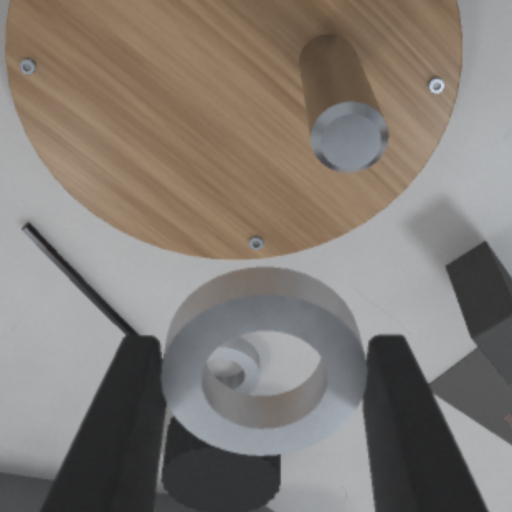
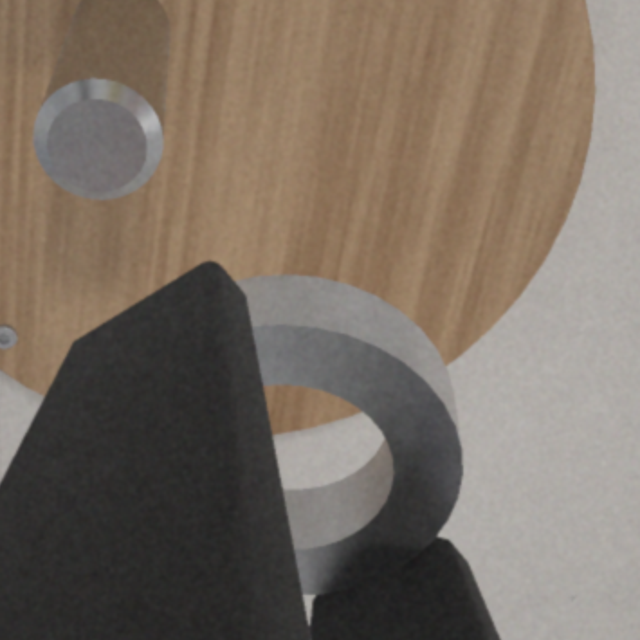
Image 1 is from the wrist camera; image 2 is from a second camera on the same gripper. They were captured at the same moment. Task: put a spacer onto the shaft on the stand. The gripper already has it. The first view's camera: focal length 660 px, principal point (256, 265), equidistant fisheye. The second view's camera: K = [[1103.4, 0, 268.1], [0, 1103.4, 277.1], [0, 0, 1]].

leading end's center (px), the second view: (289, 413)
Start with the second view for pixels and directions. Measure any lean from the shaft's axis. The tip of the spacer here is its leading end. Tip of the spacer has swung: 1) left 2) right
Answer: 2
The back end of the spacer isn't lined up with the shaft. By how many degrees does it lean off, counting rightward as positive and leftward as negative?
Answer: -6.5°
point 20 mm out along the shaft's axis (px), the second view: (83, 211)
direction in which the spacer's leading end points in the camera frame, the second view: [0.06, -0.52, 0.85]
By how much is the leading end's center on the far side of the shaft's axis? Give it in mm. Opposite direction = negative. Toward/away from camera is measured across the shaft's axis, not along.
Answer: 6.5
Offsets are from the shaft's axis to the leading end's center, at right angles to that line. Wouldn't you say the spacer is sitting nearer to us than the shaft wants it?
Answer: No
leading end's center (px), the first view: (263, 350)
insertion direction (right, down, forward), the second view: [-0.06, -0.47, 0.88]
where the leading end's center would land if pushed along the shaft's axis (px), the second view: (261, 197)
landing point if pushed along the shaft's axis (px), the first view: (263, 194)
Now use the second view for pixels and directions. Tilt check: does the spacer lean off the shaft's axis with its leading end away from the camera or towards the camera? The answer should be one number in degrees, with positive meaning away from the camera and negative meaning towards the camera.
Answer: -3.3
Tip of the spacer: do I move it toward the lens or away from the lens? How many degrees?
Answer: Away from the lens, 3.3°
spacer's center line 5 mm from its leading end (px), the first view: (264, 369)
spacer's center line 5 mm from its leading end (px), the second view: (287, 447)
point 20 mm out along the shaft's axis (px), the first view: (363, 188)
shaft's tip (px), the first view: (351, 142)
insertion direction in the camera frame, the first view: [0.01, -0.59, 0.81]
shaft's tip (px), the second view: (97, 146)
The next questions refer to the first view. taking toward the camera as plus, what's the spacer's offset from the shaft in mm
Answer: -10.3 mm
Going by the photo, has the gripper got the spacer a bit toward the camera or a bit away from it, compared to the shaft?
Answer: A bit away from the camera, 10.3 mm.
